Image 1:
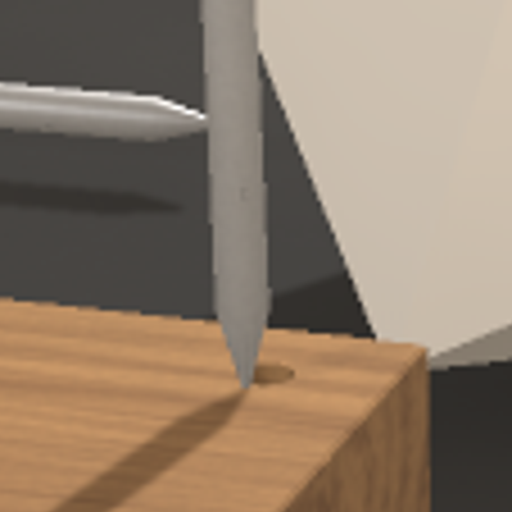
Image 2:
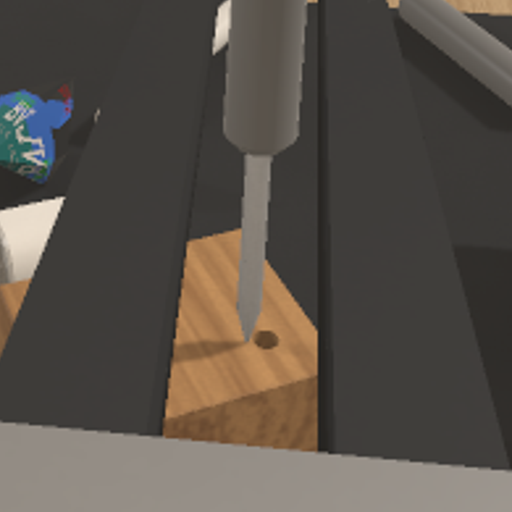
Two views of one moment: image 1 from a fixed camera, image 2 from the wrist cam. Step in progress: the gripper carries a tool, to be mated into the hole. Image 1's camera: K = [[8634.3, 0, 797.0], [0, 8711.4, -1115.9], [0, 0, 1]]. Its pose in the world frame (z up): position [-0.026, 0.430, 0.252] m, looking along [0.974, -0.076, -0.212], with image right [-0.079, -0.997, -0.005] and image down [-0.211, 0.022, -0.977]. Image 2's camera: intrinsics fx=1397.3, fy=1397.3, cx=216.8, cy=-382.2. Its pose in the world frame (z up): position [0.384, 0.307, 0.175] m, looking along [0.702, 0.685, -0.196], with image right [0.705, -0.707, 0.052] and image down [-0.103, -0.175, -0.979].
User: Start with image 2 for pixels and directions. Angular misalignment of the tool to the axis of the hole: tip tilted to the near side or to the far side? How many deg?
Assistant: 2.1 deg to the near side

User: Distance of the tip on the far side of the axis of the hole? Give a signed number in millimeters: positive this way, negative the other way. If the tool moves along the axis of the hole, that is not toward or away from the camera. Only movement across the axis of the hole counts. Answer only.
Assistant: -1.1
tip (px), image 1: x=246, y=387
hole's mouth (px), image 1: x=266, y=374
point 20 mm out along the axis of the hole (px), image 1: x=260, y=89
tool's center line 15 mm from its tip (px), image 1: x=236, y=171
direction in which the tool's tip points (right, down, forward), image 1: [0.03, 0.98, 0.19]
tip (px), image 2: x=246, y=341
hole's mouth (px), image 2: x=265, y=339
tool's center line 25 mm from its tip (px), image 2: x=257, y=182
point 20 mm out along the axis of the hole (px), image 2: x=274, y=216
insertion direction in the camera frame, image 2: [-0.05, 0.98, 0.20]
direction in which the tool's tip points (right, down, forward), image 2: [-0.05, 0.99, 0.16]
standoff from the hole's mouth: 0.2 mm
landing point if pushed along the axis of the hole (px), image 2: x=246, y=342
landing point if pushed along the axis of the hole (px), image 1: x=246, y=389
